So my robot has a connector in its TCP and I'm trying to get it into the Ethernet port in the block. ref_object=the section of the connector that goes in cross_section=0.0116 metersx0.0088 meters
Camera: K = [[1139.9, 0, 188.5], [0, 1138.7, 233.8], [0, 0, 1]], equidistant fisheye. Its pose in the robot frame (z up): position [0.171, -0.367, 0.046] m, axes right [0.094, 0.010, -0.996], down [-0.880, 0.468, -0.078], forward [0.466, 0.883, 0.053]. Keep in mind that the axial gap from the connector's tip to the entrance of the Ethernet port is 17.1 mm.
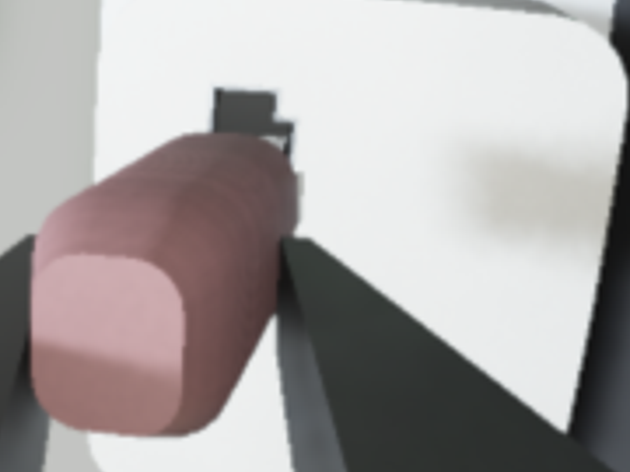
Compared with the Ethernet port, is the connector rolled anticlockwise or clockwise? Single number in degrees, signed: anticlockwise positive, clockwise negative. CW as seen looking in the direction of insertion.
+3

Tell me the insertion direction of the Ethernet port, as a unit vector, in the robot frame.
[0.74, 0.68, 0.00]

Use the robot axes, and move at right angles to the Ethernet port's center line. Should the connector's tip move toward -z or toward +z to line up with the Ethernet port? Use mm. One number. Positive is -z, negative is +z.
-1.4

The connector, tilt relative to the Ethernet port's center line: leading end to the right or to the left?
right

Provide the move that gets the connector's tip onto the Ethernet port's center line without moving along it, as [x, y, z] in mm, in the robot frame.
[0.5, -0.5, 1.4]

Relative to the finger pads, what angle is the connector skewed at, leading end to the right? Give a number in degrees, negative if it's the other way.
+14

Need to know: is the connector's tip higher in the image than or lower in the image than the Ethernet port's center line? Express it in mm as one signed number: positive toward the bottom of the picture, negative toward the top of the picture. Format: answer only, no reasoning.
+0.8

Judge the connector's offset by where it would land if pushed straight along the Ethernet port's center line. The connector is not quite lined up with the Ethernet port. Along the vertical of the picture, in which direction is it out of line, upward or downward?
Downward

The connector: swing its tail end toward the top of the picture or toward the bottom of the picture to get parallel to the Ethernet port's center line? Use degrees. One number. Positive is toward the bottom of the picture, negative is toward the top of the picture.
+6

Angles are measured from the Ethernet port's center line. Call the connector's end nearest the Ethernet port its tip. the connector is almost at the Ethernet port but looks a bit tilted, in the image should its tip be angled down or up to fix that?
its tip should be angled up.

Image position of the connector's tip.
(250, 191)

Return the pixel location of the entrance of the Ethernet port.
(241, 141)

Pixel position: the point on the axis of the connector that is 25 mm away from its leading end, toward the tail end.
(197, 248)

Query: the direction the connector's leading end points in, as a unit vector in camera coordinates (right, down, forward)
[0.22, -0.22, 0.95]

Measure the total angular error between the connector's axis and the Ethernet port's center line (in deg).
10°
